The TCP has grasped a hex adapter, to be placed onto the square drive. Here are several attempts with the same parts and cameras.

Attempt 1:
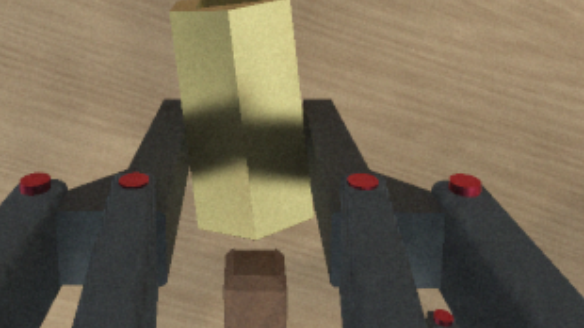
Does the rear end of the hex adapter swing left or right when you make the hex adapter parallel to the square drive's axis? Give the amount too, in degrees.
Right, 6 deg
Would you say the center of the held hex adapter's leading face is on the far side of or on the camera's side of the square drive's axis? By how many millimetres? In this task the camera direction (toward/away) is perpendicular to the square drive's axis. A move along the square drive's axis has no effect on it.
Far side, 3.2 mm
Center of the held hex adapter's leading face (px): (255, 208)
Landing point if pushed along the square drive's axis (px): (255, 253)

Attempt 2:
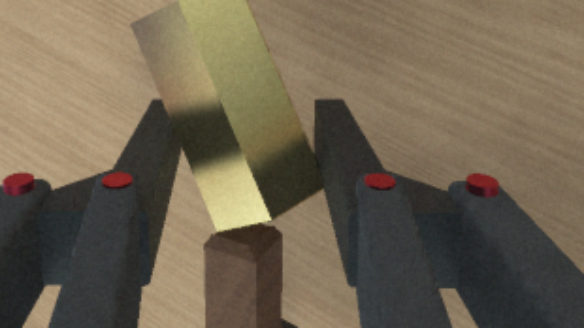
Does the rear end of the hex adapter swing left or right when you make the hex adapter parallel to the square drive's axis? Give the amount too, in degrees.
Right, 23 deg
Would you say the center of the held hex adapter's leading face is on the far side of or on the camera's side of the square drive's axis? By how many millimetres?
Camera's side, 2.4 mm
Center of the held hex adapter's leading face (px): (272, 200)
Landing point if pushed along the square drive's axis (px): (272, 237)

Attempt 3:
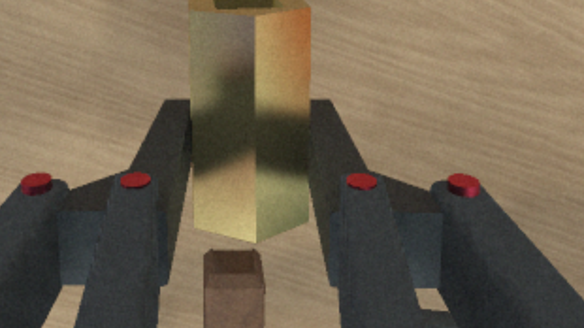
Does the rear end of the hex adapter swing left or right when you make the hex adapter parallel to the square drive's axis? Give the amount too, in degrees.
Right, 2 deg
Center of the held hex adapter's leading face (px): (248, 209)
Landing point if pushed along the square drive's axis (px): (246, 261)

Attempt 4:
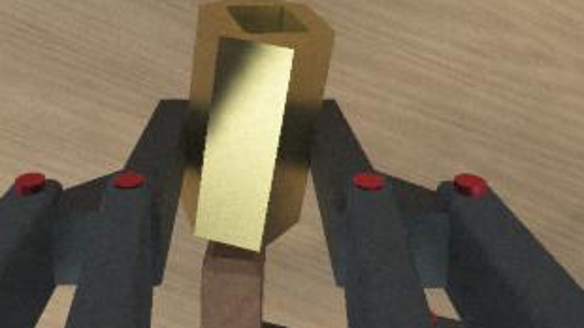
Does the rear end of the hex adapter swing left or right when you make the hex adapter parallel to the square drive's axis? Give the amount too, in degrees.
Left, 5 deg
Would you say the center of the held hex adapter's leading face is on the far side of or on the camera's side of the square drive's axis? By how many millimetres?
Far side, 2.3 mm
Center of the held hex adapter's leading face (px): (237, 208)
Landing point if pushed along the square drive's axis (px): (236, 239)

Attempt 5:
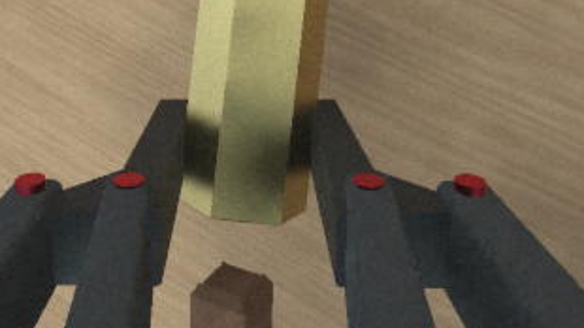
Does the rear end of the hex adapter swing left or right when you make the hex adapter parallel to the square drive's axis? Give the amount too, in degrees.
Left, 6 deg
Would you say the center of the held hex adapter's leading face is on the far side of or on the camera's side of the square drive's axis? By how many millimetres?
Far side, 5.3 mm
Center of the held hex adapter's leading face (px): (241, 205)
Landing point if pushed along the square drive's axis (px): (240, 264)

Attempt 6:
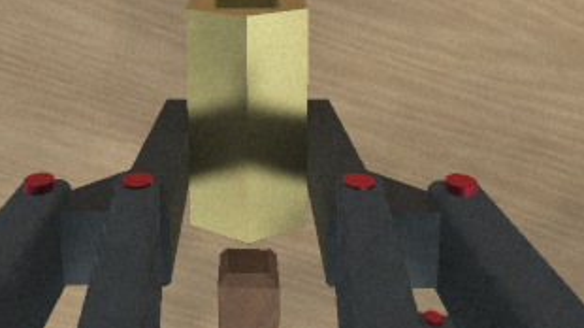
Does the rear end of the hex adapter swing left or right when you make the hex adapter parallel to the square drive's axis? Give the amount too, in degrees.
0 deg
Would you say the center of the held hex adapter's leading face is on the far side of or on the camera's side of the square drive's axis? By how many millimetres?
0.0 mm
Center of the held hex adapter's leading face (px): (248, 209)
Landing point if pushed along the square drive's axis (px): (248, 260)

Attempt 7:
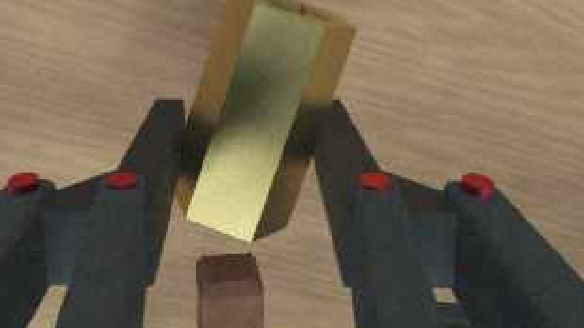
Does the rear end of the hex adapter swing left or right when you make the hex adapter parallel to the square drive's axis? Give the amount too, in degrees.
Left, 18 deg
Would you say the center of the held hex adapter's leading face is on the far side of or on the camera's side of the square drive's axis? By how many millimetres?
Far side, 7.0 mm
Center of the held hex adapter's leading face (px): (226, 205)
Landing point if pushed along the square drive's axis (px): (226, 247)

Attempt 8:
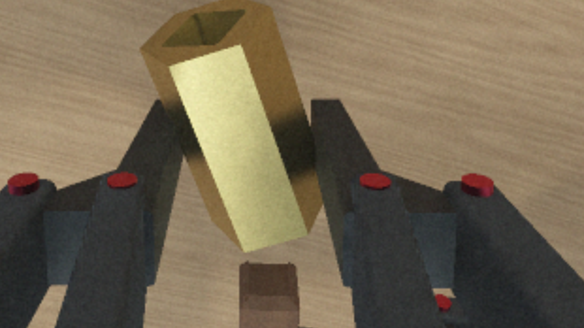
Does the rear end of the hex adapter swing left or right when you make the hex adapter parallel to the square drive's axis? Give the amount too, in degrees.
Right, 18 deg
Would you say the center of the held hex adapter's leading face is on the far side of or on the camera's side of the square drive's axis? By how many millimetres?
Far side, 6.1 mm
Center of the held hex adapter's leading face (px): (271, 206)
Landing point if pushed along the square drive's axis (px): (269, 257)
